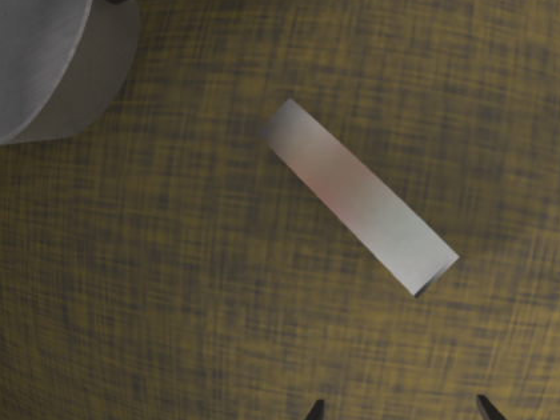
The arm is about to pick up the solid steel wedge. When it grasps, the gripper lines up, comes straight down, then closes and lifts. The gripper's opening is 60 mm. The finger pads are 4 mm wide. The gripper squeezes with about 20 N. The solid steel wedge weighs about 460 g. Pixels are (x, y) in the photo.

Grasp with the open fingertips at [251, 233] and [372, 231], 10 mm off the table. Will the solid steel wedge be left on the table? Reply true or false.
true
